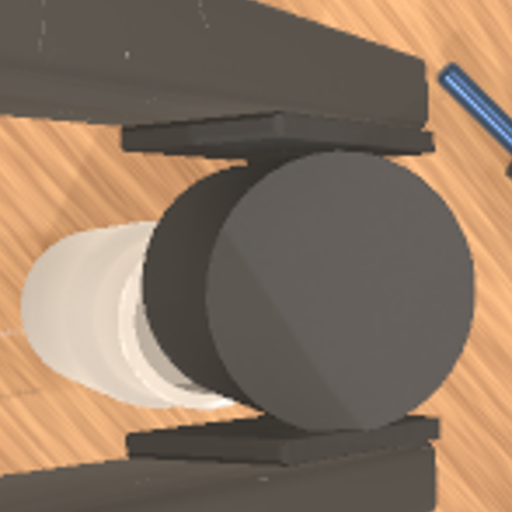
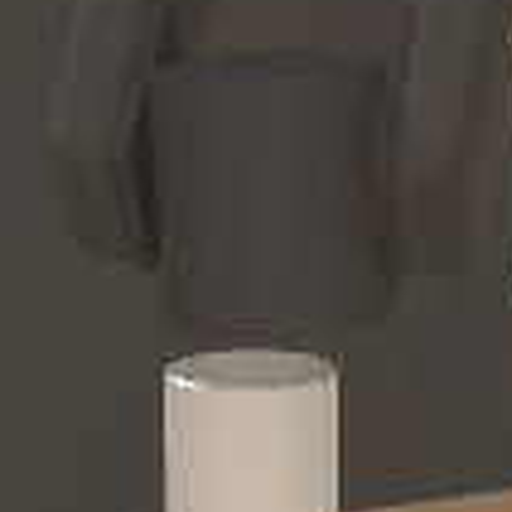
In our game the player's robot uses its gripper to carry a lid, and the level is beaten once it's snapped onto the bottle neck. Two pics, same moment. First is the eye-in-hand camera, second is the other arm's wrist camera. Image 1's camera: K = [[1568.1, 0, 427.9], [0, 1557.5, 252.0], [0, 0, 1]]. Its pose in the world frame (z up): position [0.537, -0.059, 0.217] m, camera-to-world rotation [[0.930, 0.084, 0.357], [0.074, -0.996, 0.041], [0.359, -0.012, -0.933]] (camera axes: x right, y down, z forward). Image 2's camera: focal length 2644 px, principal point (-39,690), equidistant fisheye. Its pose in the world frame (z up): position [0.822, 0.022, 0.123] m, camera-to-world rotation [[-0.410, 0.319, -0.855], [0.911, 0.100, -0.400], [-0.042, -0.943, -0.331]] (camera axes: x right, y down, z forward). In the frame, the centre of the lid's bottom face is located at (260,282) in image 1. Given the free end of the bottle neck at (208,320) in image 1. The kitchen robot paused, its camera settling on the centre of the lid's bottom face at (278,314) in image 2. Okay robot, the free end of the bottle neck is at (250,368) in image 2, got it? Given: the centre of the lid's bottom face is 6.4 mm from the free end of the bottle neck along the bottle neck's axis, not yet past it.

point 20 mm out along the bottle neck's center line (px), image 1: (261,326)
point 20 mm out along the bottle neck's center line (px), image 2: (247,173)
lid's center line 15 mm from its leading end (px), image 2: (271,166)
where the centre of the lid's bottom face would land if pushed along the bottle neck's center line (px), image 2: (279,377)
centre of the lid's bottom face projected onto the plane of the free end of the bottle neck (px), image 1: (243,281)
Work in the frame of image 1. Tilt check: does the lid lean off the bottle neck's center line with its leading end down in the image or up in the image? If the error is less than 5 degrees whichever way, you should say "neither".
neither
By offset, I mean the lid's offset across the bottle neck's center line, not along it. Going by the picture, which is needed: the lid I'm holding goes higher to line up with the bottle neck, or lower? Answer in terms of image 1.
lower
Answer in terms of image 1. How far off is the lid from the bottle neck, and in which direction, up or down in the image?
4 mm up
